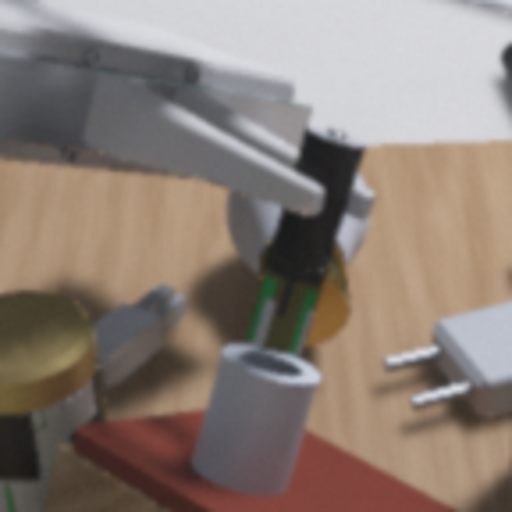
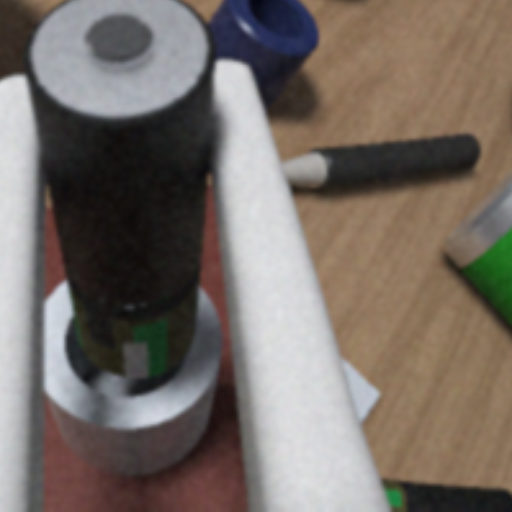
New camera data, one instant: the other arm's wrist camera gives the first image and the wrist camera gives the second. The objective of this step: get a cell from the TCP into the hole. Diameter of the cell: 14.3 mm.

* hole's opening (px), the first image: [271, 363]
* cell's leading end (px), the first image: [273, 344]
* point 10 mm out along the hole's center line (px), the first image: [283, 323]
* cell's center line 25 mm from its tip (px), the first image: [303, 242]
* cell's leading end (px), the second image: [136, 326]
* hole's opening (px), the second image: [127, 340]
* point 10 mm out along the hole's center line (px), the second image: [124, 309]
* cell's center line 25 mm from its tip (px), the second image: [130, 223]
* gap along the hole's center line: 4.8 mm
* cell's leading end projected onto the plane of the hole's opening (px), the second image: [137, 340]
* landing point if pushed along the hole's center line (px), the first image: [267, 363]

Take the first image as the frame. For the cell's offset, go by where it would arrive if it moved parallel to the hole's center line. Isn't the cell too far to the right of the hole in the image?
No

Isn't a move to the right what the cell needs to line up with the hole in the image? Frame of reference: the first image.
Yes

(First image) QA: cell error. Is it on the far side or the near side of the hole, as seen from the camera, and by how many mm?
Near side, 1.0 mm
